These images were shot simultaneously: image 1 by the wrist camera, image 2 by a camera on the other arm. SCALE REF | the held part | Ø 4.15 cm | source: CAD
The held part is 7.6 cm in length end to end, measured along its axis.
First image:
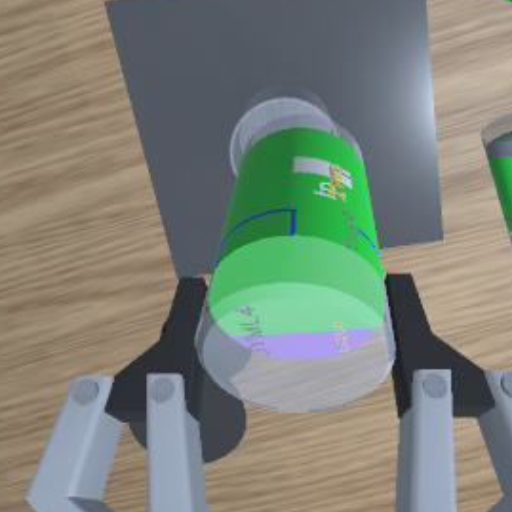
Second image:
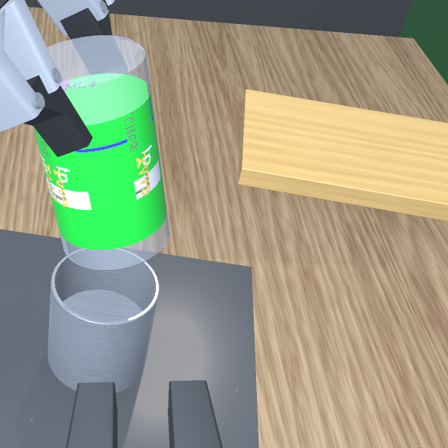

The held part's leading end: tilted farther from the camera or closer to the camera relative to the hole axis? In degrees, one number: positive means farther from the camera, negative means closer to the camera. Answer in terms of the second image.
-6

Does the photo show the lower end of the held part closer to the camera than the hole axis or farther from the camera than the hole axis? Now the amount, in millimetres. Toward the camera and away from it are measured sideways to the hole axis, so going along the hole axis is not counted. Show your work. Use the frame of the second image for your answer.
The second image: leading end at x=116, y=240, hole at x=105, y=282
The first image: leading end at x=302, y=166, hole at x=285, y=153
Let g be the gap along the axis, d the offset away from the second image's camera, and s the offset to the right in the second image
s ≈ 2.4 mm
In the second image it looks 16.5 mm out along the axis: 0.7 g + 0.72 d = 16.5
In the first image it looks 5.9 mm across the axis (right is positive): -0.97 d - 0.23 s = 5.9
Solving: g = 30.4 mm, d = -6.7 mm
Answer: Closer, 6.7 mm

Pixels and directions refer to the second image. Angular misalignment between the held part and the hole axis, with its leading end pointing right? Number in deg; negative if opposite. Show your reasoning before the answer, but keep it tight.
Leading end at x=116, y=240
50 mm back along its center line: x=95, y=125
If it were straight, that would be at x=130, y=133
The difference has a component of 36.3 px left
At about 2.9 px/mm, that's 36.3 / 2.9 = 12.5 mm
Its back end leans asin(12.5 / 50) = 14° that way, so its leading end points right
Answer: +14

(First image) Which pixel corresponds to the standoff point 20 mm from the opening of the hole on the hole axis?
x=284, y=167

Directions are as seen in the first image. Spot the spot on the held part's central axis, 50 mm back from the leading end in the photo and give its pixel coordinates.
x=297, y=271

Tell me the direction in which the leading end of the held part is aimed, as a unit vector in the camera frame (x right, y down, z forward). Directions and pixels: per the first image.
[0.06, -0.53, 0.84]

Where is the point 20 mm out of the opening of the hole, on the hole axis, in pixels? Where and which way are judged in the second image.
x=109, y=248

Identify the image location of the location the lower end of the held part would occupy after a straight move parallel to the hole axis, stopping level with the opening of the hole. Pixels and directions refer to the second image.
x=109, y=294

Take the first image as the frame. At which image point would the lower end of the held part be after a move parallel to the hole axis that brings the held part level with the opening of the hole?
x=299, y=145
